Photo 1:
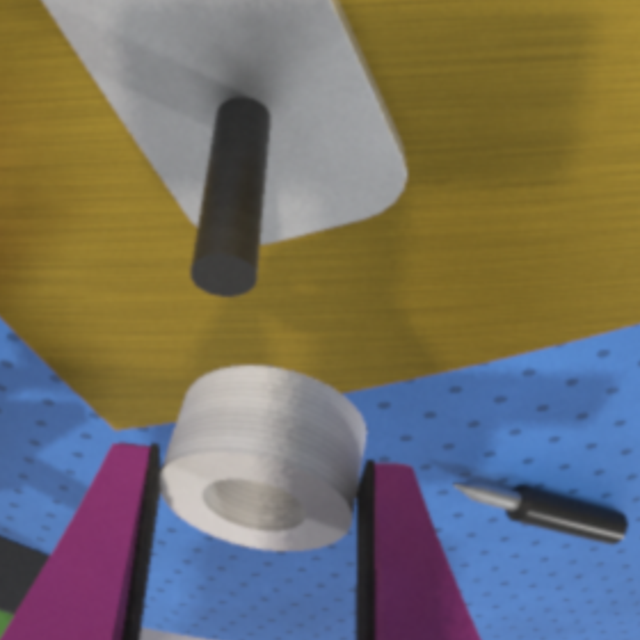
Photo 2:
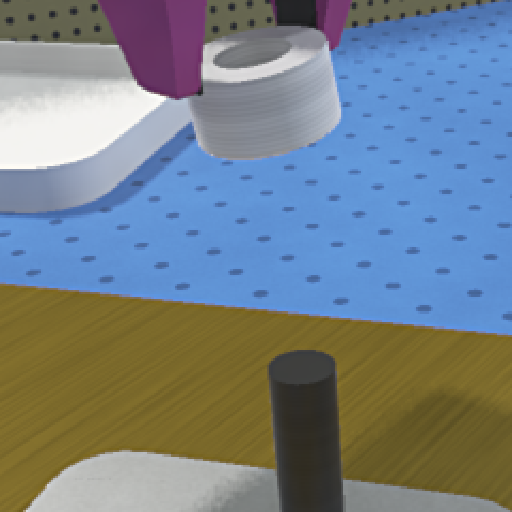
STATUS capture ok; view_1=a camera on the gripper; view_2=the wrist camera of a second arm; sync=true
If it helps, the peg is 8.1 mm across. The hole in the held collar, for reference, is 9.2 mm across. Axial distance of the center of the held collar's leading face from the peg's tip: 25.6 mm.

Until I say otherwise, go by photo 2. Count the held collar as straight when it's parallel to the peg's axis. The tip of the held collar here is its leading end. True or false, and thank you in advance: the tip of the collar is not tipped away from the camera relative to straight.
False

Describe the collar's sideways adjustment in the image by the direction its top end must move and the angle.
Right, 8°

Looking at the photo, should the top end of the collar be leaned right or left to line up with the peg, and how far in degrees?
Right, 8°

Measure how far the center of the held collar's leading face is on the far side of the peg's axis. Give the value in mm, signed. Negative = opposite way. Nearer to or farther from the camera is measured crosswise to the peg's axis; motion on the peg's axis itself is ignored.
12.2
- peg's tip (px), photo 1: [223, 276]
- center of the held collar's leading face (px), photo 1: [275, 420]
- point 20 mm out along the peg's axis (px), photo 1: [206, 418]
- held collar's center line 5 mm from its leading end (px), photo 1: [264, 465]
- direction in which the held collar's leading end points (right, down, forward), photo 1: [0.19, -0.56, 0.80]
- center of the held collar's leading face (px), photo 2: [270, 128]
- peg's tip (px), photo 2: [301, 366]
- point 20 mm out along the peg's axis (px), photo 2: [290, 211]
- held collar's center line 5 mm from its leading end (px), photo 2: [261, 89]
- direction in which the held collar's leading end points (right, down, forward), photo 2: [0.16, 0.85, 0.50]
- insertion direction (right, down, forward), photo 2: [0.03, 0.90, 0.44]
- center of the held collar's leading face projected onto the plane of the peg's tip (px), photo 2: [285, 319]
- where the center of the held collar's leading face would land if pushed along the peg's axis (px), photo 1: [287, 223]
